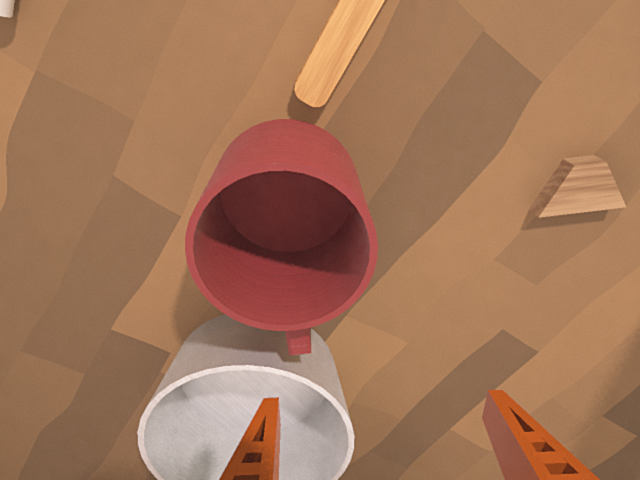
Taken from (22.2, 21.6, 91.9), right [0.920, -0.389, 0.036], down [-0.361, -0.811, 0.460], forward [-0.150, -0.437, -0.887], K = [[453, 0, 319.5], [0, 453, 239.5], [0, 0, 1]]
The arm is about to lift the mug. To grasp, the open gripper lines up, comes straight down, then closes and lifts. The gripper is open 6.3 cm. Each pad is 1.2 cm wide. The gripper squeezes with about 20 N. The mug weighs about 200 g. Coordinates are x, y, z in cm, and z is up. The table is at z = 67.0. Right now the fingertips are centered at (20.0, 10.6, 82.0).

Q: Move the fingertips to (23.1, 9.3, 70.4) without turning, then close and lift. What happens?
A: A finger hits the mug on the way in.

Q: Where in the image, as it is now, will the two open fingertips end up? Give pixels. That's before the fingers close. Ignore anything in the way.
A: (352, 236) and (469, 233)

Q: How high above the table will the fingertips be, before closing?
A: 3.4 cm
